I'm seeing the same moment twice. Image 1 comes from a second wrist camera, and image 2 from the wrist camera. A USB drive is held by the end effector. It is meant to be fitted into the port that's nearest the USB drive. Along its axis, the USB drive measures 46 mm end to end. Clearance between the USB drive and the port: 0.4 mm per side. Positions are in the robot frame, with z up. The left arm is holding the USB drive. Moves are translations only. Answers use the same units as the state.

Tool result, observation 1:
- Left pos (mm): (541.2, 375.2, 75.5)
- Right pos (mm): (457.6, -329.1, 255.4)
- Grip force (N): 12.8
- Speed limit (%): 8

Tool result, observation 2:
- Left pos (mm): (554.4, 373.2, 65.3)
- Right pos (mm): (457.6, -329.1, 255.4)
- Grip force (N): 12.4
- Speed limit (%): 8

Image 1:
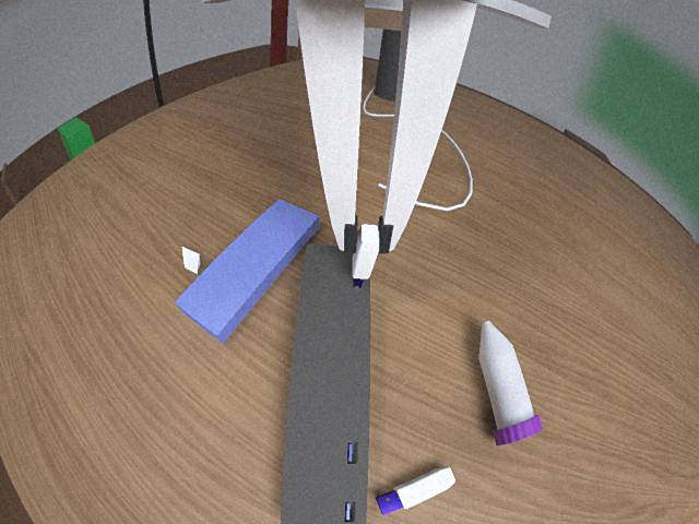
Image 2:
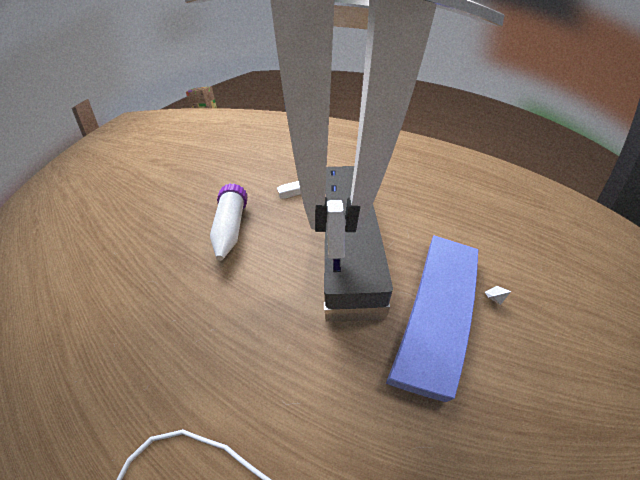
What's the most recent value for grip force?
12.4 N
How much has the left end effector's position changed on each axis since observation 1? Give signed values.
(13.2, -2.0, -10.2)
